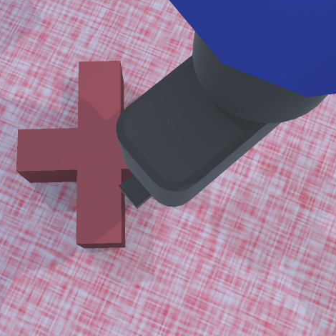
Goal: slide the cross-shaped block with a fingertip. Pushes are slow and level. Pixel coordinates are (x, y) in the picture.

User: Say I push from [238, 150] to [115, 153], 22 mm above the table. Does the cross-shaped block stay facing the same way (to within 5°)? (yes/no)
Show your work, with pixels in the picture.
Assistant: In the picture, it goes mostly left.
The center of mass is at [102, 155].
The push's line passes through the center of mass.
Pushing left, through the center of mass, slides it with almost no turn.
Answer: yes
